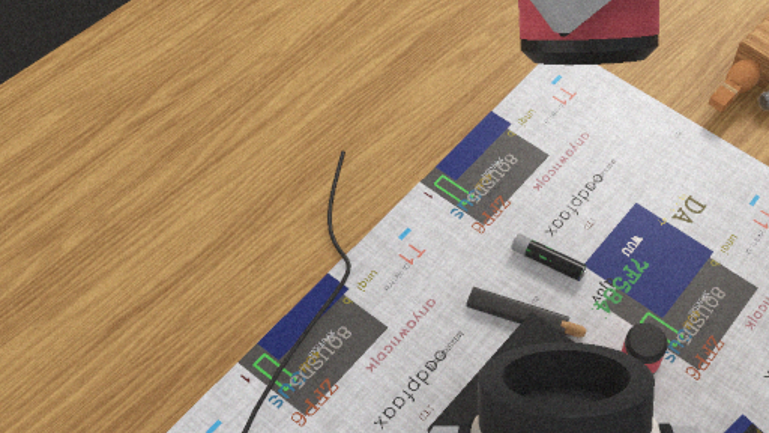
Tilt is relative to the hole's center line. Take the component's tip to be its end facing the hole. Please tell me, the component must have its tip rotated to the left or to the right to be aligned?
To the left.
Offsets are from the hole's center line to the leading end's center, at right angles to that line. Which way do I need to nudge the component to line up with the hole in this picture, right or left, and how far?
Left, 3.1 mm
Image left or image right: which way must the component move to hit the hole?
Image left
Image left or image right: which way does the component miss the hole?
Image right
